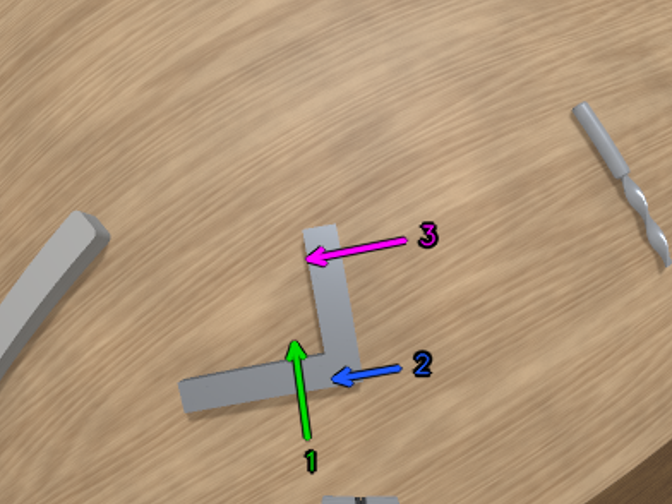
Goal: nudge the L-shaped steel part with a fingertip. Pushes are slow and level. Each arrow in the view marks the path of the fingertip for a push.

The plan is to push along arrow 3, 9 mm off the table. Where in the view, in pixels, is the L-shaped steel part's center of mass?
[293, 343]

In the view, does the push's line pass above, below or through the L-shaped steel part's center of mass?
Above it

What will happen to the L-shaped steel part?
It slides, and turns counterclockwise by about 20° (seen from above).
